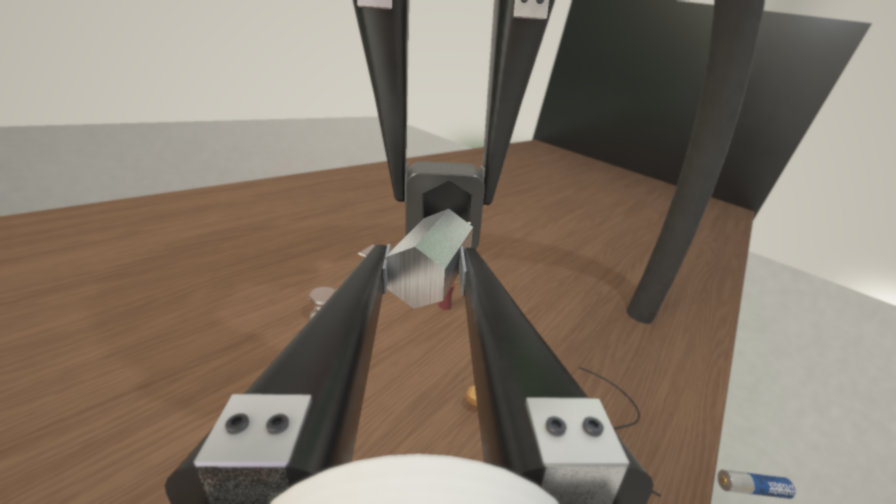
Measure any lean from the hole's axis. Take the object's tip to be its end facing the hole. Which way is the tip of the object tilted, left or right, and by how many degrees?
Right, 20 degrees

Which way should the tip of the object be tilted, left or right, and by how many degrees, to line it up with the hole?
Left, 20 degrees

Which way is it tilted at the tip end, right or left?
right

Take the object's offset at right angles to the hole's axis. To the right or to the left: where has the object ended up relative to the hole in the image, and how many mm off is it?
To the left, 1.4 mm

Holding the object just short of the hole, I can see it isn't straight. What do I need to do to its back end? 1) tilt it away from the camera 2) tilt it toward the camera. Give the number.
1

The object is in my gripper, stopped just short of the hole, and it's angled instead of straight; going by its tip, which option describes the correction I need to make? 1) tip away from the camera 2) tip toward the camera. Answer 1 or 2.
2

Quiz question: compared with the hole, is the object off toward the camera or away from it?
Away from it
